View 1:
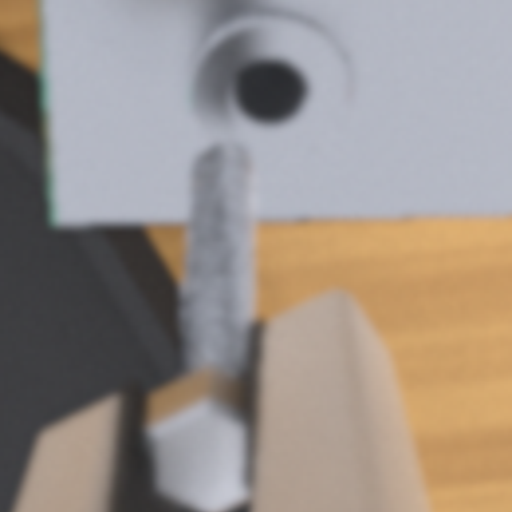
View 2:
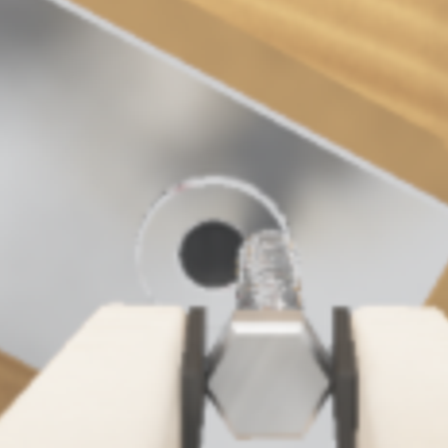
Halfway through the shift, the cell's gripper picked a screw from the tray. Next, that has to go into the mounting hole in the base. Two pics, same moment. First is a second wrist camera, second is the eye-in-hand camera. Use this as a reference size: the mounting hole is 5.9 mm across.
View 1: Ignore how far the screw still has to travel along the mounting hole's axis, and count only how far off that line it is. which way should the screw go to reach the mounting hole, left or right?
right

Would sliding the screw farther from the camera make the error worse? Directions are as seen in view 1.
Yes

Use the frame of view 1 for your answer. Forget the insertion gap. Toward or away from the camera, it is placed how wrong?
Too far away from the camera

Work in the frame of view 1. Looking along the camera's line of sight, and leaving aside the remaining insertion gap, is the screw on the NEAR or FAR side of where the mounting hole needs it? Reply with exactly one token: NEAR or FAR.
FAR
